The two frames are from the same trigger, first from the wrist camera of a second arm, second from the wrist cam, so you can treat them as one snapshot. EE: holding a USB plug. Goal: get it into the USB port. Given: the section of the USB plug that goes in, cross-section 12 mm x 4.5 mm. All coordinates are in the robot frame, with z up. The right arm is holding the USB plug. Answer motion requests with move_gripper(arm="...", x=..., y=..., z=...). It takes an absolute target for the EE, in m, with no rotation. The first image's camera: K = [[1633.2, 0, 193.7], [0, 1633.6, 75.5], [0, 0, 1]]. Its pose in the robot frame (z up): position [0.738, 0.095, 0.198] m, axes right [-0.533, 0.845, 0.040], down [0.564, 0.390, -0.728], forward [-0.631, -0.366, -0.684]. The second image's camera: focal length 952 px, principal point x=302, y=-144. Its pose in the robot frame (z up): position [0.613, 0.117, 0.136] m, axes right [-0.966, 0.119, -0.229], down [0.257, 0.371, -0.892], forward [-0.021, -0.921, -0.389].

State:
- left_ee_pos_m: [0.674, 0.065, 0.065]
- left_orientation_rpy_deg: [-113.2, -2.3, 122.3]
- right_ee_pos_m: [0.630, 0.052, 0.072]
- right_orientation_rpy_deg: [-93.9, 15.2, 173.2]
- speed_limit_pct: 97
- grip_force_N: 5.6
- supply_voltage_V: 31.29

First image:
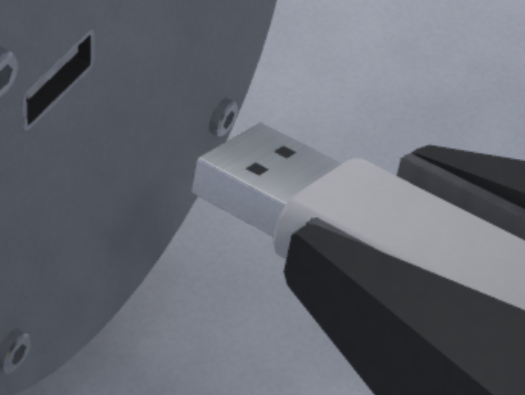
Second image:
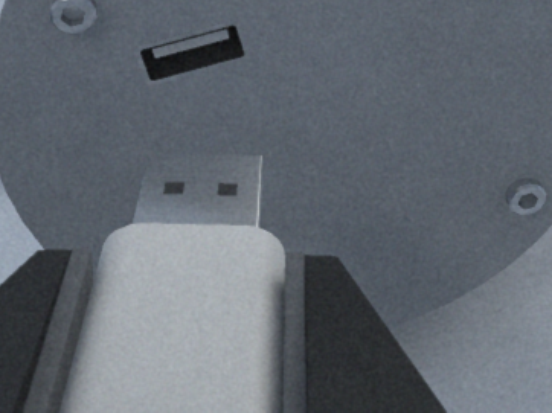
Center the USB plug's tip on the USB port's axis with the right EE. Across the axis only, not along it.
move_gripper(arm="right", x=0.631, y=0.052, z=0.073)
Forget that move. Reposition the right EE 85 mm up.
move_gripper(arm="right", x=0.630, y=0.052, z=0.157)
